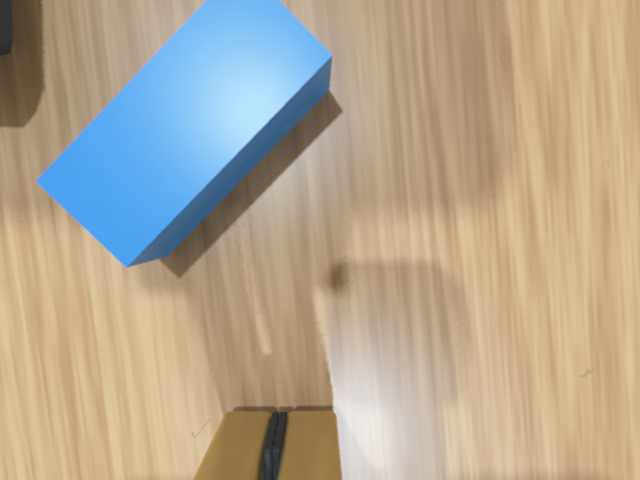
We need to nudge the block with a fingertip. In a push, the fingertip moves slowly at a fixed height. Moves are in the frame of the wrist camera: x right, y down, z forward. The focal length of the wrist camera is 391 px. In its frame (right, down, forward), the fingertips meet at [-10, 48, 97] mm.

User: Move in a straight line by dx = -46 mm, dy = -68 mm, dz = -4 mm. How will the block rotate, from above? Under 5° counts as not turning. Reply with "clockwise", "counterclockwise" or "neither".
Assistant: clockwise

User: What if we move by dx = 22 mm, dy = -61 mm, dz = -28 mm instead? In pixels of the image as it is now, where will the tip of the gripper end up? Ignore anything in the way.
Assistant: [386, 169]

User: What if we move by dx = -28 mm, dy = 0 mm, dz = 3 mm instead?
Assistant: [171, 428]

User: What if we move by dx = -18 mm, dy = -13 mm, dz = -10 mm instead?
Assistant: [195, 400]
